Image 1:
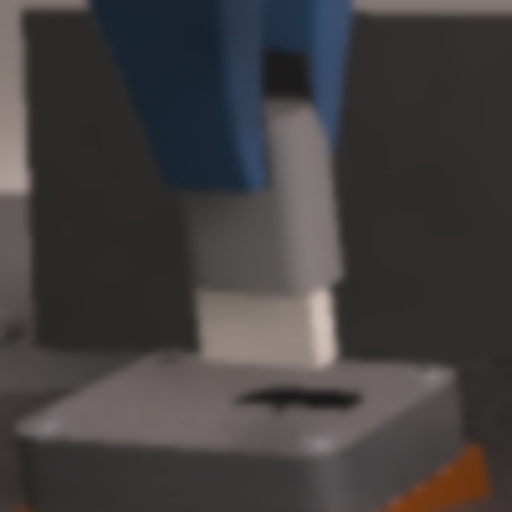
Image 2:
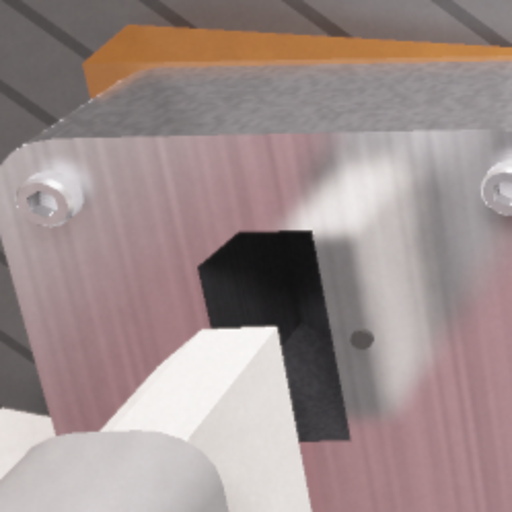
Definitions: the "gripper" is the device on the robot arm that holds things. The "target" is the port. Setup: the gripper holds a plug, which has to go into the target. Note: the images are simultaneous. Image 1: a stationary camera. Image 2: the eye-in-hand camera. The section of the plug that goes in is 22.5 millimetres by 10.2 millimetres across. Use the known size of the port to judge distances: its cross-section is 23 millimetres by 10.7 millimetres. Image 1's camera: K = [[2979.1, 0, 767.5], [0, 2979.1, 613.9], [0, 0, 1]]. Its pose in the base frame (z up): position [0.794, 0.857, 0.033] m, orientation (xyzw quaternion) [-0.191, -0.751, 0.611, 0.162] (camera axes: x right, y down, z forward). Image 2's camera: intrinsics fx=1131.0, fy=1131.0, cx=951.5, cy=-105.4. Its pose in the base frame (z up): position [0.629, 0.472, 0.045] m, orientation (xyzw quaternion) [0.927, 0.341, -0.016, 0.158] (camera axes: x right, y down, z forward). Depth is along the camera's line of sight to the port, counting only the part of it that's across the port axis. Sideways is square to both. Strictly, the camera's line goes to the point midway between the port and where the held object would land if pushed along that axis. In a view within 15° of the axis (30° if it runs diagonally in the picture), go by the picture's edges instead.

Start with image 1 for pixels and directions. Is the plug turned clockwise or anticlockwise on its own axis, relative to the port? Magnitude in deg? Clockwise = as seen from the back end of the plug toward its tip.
0°

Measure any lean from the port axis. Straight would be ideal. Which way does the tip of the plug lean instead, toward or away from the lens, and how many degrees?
Away from the lens, 2°

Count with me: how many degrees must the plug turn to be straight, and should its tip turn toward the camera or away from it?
2 degrees, toward the camera.

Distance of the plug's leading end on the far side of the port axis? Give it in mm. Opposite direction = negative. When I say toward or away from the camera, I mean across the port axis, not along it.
2.3

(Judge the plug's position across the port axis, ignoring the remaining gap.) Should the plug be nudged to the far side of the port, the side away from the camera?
No
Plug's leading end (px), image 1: (275, 356)
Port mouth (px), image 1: (303, 397)
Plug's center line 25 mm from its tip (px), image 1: (258, 215)
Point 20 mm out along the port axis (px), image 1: (290, 285)
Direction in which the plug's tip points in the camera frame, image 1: [0.05, 0.92, 0.39]
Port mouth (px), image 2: (273, 340)
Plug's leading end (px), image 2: (238, 438)
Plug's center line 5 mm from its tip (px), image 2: (206, 482)
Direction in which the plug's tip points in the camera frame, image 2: [-0.07, -0.27, 0.96]
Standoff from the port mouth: 7.2 mm
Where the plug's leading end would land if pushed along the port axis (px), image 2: (281, 380)
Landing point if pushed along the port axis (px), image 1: (280, 396)
